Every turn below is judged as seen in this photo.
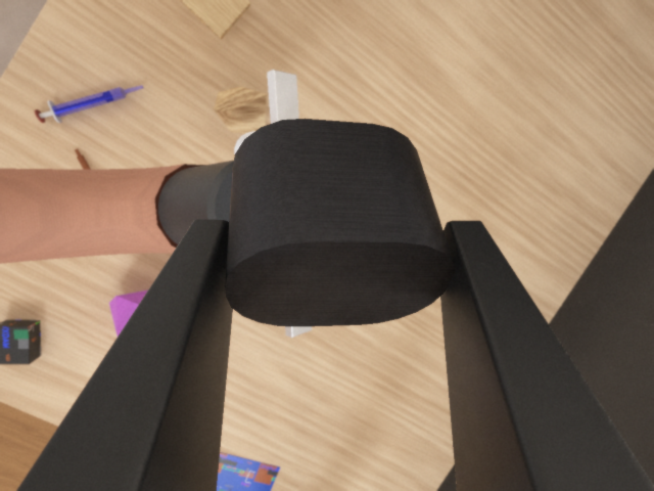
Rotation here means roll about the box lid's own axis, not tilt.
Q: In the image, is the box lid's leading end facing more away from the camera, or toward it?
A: Away
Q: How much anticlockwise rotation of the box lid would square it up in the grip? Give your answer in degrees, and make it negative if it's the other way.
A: 10
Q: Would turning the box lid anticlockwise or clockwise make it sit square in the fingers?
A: Anticlockwise
